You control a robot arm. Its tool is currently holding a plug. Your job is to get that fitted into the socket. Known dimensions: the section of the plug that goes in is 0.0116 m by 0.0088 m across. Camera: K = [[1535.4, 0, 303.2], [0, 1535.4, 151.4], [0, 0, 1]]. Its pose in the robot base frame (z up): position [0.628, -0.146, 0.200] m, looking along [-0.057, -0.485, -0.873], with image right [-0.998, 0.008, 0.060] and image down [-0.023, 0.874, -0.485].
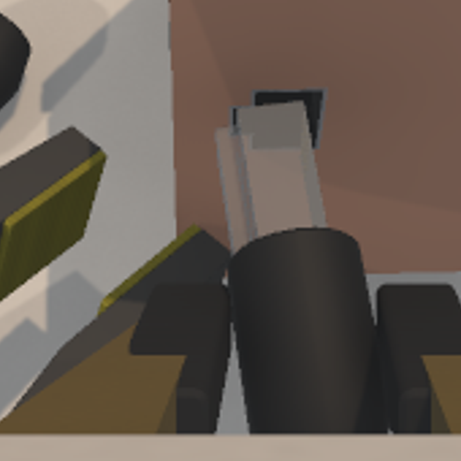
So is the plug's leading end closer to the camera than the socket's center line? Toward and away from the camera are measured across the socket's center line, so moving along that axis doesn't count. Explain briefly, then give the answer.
Tip at [269, 131], socket at [286, 120]
Gap along the axis ≈ 3.9 mm
Pushed straight in, it lands at [267, 98]
Its miss has a component of 22.8 px closer to the camera
Scale that way ≈ 4.86 px/mm
Offset = 22.8 / 4.86 = 4.7 mm
Final answer: yes
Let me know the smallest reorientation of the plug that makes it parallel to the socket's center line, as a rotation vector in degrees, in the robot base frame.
[0, 0, -6]
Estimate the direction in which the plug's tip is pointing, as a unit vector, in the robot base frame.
[0.15, -0.99, 0.01]
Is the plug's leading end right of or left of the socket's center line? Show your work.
Tip at [269, 131], socket at [286, 120]
Gap along the axis ≈ 3.9 mm
Pushed straight in, it lands at [267, 98]
Its miss has a component of 17.5 px left
Scale that way ≈ 9.58 px/mm
Offset = 17.5 / 9.58 = 1.8 mm
Final answer: left
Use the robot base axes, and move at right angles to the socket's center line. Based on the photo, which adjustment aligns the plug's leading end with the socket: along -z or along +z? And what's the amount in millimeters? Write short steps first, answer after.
Move right ≈ 1.8 mm, along [-1.00, -0.05, 0.07]
Move farther from the camera ≈ 4.7 mm, along [-0.07, 0.00, -1.00]
z: 1.8 × 0.07 + 4.7 × -1.0 = -4.6 mm
Final answer: 4.6 mm -z
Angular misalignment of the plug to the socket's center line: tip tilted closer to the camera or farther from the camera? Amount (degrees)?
1° closer
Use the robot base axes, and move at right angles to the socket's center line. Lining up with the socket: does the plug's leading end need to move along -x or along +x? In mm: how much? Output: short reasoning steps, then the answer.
Move right ≈ 1.8 mm, along [-1.00, -0.05, 0.07]
Move farther from the camera ≈ 4.7 mm, along [-0.07, 0.00, -1.00]
x: 1.8 × -1.0 + 4.7 × -0.07 = -2.1 mm
Final answer: 2.1 mm -x
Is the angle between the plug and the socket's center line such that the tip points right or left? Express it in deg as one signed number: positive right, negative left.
-6
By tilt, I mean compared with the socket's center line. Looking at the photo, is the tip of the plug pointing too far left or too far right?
It's pointing too far left.
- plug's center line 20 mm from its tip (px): [300, 312]
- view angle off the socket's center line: 60°
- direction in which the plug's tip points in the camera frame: [-0.16, -0.87, 0.47]
